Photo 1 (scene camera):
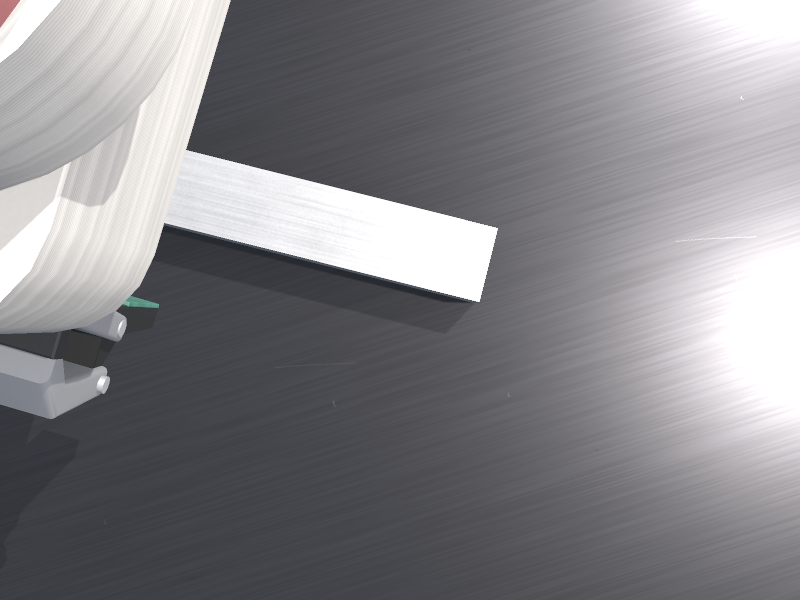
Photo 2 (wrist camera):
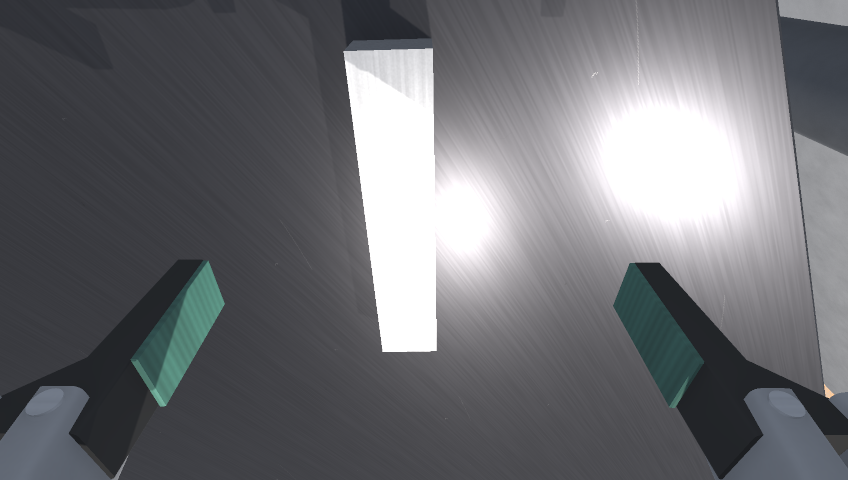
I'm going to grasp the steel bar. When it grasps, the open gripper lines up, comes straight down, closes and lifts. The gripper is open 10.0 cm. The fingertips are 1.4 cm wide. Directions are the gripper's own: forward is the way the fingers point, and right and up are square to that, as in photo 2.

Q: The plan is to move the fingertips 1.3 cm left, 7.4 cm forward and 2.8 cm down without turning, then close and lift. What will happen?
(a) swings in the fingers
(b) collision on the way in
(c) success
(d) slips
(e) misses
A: c
